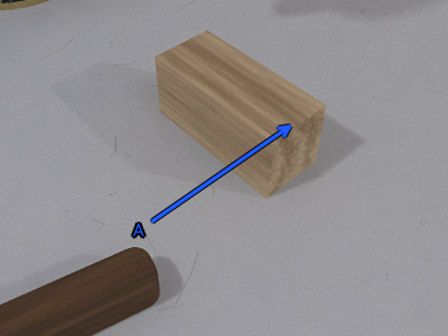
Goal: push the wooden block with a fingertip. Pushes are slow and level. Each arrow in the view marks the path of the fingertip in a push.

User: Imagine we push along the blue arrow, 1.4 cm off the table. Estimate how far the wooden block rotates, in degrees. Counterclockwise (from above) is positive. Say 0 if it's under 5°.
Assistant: 47
